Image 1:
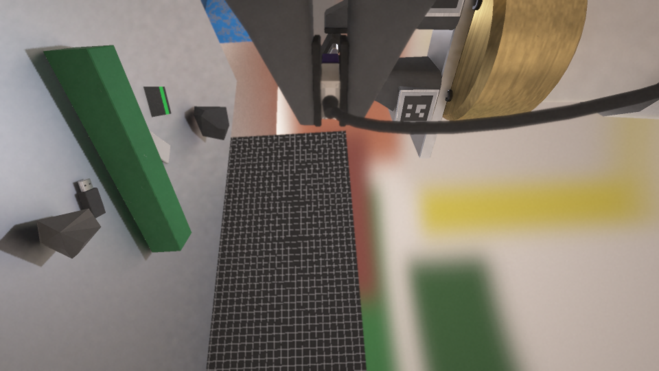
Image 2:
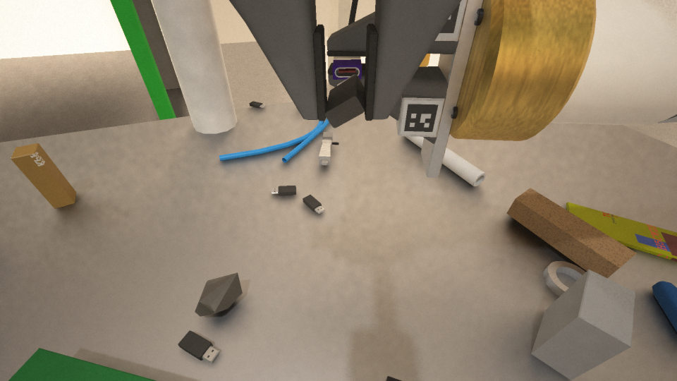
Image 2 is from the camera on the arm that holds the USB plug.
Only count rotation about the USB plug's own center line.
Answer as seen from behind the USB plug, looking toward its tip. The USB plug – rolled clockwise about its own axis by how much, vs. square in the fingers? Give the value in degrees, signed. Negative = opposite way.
-31.2

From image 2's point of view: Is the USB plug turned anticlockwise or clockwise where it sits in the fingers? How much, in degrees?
anticlockwise, 31.2 degrees

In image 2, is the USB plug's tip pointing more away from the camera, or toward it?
away
